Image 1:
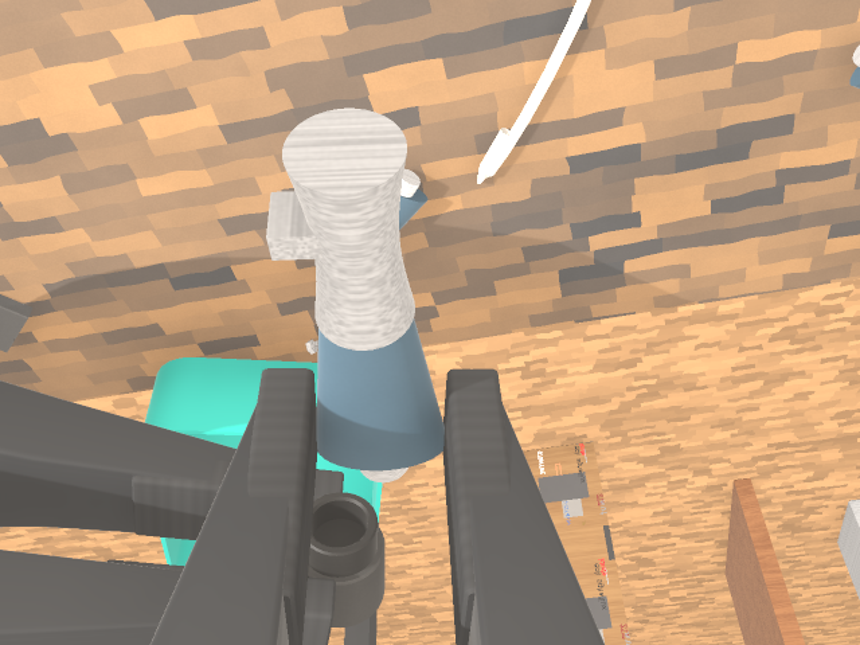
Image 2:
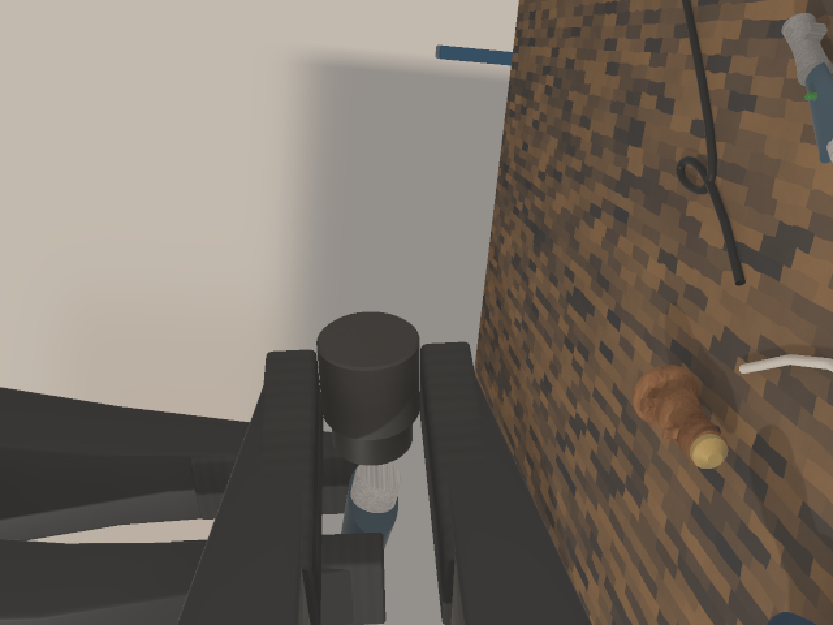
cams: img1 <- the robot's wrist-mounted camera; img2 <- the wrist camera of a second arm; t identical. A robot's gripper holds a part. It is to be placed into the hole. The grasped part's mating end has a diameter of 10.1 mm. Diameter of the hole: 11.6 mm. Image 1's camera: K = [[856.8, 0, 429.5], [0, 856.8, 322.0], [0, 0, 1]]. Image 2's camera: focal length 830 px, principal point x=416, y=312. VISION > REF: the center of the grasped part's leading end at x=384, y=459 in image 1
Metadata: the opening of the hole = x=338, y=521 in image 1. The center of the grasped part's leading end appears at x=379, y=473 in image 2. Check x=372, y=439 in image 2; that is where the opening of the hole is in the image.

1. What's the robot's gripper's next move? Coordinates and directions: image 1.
Tilt the part's tail end 4° right and 14° to the far side, pivoting on its tip. Move the part 9 mm left and 1 mm to the near side. Then guide it straight in.
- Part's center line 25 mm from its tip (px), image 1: x=375, y=388
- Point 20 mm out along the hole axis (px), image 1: x=336, y=454
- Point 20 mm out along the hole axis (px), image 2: x=376, y=512
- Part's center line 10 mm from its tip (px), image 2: x=370, y=508
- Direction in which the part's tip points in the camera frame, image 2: [0.23, -0.86, -0.46]
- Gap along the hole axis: 18 mm
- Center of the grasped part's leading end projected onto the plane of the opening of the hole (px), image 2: x=376, y=410
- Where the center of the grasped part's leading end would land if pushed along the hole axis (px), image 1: x=383, y=517
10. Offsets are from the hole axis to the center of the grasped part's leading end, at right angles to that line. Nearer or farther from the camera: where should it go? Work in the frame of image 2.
nearer
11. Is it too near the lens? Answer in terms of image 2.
No
